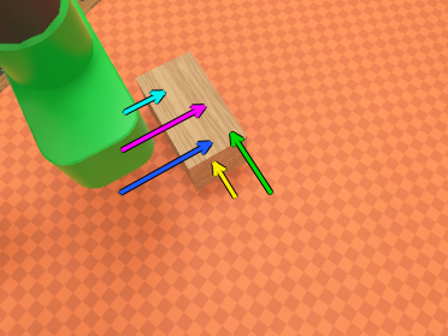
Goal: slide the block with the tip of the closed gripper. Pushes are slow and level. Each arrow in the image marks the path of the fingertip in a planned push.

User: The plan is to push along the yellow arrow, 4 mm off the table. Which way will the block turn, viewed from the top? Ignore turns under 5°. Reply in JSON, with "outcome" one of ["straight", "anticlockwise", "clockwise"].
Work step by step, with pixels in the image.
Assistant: The push goes from [234, 196] to [214, 163].
In the image, it goes mostly up.
The center of mass is at [193, 122]. Projected to the push's height, it's at [196, 134].
The push's line passes through the center of mass.
Pushing up, through the center of mass, slides it with almost no turn.
Answer: {"outcome": "straight"}
